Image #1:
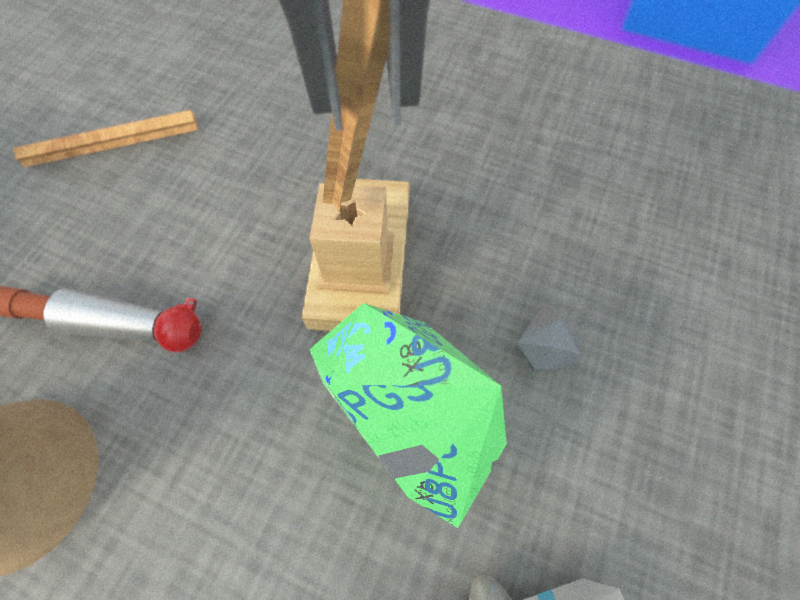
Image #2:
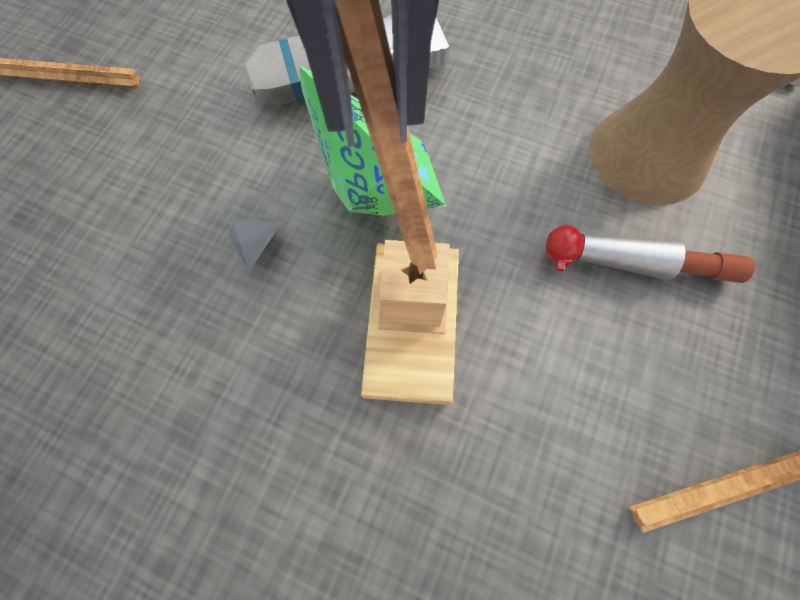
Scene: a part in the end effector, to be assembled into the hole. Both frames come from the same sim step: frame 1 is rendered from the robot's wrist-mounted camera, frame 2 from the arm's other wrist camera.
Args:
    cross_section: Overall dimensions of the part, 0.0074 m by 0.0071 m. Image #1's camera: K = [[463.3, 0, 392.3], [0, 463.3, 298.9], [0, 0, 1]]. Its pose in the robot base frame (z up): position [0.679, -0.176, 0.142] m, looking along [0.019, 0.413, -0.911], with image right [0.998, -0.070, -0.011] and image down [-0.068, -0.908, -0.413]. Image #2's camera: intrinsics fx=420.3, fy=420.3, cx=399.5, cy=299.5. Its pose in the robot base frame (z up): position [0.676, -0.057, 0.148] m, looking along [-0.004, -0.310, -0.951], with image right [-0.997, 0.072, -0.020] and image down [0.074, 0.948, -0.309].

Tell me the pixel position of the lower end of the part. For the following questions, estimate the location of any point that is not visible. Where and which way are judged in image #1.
(335, 197)
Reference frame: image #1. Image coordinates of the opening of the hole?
(348, 212)
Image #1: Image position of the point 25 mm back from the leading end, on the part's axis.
(343, 149)
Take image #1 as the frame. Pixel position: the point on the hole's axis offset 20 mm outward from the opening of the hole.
(340, 161)
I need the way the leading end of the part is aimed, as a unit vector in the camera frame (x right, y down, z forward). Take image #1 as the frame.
[-0.19, 0.18, 0.97]
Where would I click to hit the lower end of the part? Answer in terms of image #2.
(425, 263)
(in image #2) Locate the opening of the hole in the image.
(415, 271)
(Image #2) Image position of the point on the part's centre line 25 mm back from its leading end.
(407, 196)
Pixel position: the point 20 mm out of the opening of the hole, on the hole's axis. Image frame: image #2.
(416, 239)
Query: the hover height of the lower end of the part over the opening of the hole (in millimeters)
6.2
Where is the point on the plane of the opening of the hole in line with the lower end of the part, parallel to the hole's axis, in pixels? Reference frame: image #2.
(424, 271)
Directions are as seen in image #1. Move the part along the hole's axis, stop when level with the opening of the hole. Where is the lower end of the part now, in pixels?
(338, 211)
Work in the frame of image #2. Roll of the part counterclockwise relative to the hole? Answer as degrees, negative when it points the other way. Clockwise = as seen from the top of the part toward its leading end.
-1.4
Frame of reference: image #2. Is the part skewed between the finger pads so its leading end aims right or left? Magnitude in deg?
10.5° right
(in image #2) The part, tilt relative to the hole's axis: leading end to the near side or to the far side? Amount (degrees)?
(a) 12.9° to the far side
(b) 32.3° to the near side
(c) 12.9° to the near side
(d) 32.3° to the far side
c
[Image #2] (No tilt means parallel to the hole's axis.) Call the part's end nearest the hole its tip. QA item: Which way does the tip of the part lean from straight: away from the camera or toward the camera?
The tip leans 12.9° toward the camera.
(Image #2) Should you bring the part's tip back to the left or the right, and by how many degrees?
The left, 12.3°
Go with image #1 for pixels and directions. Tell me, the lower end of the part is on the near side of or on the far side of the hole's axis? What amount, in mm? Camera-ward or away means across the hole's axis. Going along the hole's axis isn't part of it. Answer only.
0.9 mm to the far side
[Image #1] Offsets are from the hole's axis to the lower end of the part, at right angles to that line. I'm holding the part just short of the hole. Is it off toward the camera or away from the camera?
It's off away from the camera.
